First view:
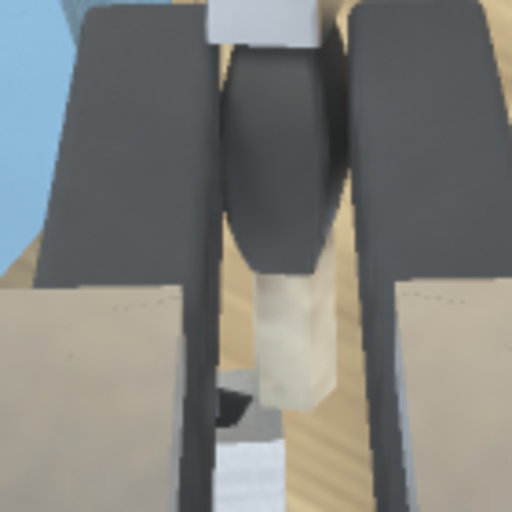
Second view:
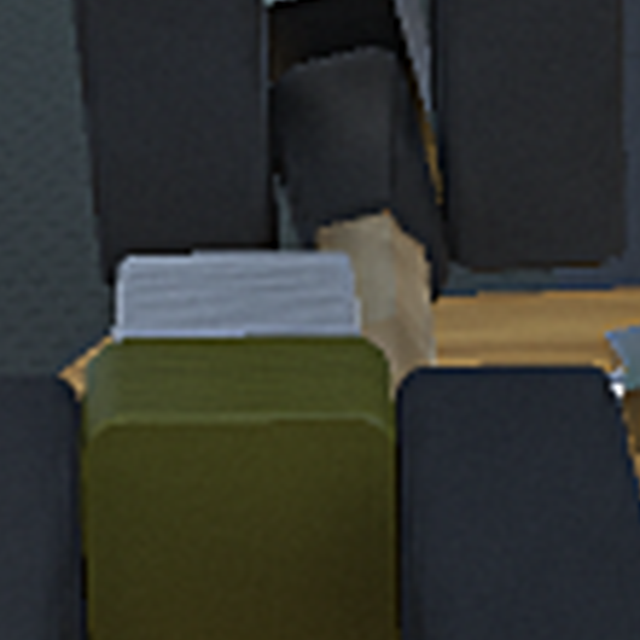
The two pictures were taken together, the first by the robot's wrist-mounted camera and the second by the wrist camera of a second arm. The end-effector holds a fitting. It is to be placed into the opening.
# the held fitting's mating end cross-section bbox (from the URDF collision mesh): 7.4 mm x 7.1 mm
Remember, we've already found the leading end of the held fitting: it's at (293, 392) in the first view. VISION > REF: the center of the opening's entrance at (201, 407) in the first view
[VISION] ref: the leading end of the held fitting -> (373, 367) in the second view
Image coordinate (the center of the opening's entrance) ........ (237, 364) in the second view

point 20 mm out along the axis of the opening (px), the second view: (235, 229)
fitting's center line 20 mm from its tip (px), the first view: (288, 178)
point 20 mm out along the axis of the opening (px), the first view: (192, 186)
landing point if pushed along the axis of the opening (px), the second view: (374, 372)
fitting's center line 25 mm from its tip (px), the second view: (358, 178)
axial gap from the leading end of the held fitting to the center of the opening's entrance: 0.6 mm
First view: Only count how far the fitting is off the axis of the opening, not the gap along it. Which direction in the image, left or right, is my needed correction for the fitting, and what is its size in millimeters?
Left, 8.1 mm
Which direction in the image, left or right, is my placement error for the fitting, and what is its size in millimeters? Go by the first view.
Right, 8.1 mm
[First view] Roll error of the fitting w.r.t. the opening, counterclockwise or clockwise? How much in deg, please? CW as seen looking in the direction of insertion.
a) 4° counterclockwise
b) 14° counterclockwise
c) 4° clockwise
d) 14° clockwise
d
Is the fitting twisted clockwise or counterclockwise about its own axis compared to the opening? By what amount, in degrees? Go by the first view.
clockwise, 14°
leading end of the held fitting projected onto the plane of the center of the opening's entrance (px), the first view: (293, 398)
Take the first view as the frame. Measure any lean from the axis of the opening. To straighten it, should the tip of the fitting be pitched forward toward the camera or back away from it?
The tip should be pitched forward toward the camera.
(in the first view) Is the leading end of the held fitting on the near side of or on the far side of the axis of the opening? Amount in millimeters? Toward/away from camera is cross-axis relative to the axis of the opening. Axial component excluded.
far side, 0.8 mm
